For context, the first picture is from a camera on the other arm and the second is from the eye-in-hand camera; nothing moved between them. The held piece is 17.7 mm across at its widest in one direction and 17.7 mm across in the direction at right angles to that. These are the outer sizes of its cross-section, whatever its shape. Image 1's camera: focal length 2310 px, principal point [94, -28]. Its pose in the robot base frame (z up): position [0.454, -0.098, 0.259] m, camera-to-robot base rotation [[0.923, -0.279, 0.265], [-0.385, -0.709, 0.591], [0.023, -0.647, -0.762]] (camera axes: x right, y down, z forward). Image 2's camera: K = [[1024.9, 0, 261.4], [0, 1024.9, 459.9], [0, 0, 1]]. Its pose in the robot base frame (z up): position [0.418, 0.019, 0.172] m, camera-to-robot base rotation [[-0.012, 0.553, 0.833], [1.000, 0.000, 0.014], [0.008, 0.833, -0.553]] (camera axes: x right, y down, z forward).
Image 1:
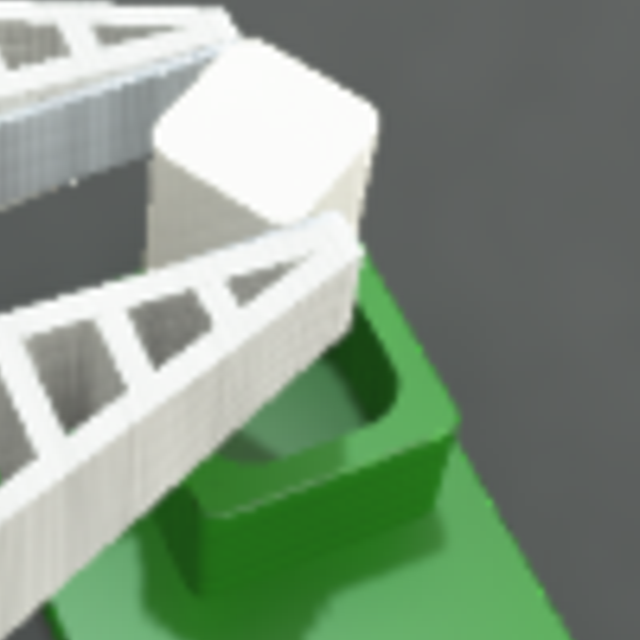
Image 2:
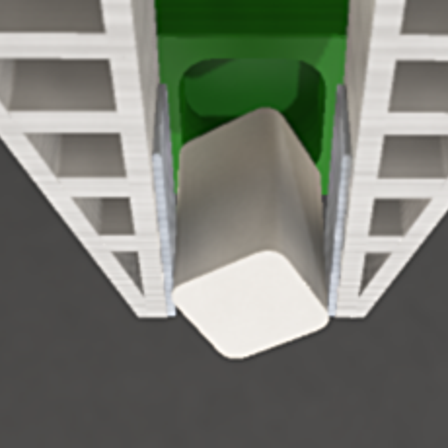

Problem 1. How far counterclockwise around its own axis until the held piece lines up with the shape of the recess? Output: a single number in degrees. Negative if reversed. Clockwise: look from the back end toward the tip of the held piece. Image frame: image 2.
-30
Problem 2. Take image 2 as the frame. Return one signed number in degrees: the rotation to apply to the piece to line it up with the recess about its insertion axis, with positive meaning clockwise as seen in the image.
30
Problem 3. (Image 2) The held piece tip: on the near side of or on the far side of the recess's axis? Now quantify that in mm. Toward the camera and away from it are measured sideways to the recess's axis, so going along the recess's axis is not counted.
near side, 5.5 mm
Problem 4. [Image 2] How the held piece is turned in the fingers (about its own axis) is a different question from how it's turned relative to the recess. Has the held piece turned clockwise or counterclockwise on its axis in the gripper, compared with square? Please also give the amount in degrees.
counterclockwise, 30°
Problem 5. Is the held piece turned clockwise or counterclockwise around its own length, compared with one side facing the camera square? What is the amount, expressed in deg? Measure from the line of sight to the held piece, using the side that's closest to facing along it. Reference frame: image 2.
counterclockwise, 30°
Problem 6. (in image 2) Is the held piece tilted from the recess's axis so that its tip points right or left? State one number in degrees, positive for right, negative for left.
0
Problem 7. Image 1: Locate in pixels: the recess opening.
[275, 355]
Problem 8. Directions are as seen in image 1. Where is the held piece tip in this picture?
[244, 289]
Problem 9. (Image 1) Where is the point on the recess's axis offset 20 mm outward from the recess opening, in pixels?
[290, 260]
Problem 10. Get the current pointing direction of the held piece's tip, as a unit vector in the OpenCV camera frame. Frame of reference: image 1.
[-0.02, 0.65, 0.76]
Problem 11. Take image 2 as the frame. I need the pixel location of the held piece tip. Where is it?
[250, 166]
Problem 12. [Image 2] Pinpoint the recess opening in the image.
[252, 122]
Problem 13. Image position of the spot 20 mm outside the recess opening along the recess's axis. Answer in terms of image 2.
[252, 203]
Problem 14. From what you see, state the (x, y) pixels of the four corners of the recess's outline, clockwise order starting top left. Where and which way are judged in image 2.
[176, 58], [328, 59], [319, 178], [183, 178]
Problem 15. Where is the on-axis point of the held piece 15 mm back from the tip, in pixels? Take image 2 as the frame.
[251, 234]
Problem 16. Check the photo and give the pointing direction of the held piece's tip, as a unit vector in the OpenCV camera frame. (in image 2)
[-0.01, -0.83, 0.55]
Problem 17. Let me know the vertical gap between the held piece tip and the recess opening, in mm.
17.8 mm
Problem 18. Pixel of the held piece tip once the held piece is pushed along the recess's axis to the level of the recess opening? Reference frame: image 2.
[250, 94]
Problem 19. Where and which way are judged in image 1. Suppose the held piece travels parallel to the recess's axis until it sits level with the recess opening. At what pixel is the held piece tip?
[233, 372]
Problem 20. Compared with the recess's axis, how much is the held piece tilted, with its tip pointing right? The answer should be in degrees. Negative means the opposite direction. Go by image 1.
0
